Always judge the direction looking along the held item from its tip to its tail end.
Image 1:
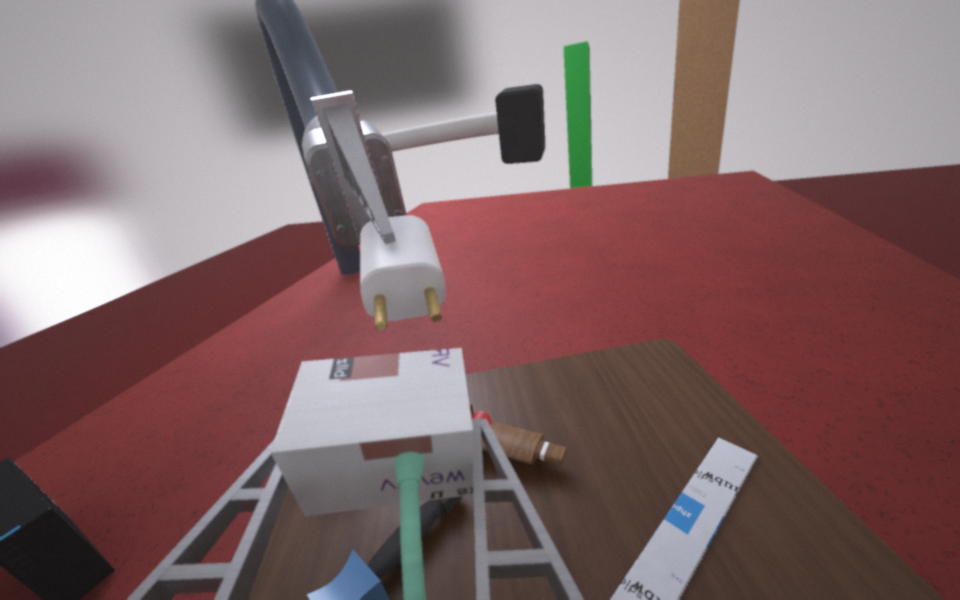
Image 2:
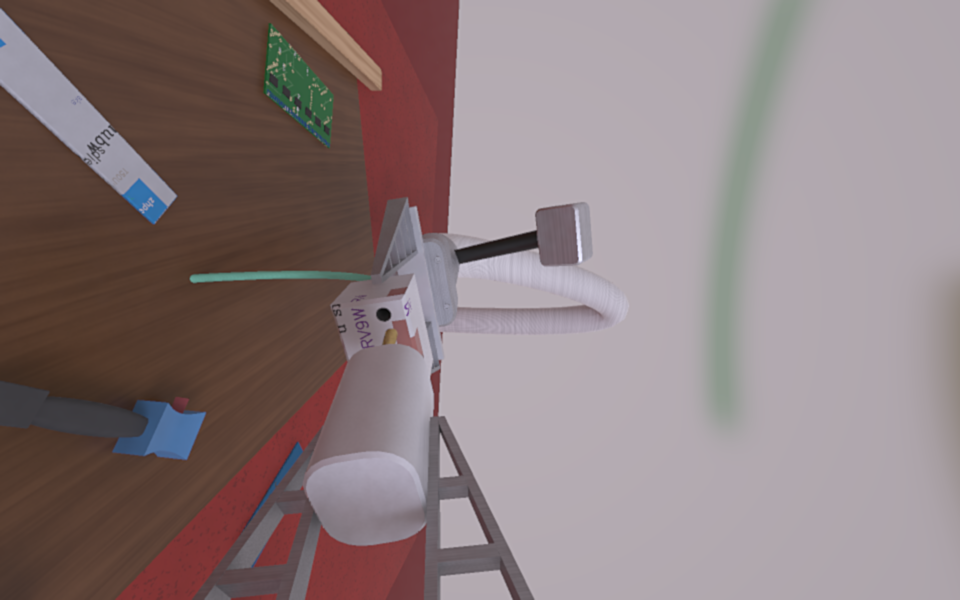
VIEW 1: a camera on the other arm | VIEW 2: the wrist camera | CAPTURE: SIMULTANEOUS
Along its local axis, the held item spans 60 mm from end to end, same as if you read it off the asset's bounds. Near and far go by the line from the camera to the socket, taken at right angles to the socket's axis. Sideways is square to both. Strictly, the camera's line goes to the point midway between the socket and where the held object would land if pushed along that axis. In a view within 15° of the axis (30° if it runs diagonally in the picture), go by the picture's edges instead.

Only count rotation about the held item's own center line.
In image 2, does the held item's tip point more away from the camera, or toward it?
away
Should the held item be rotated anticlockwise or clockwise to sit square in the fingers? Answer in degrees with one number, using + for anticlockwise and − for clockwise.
6
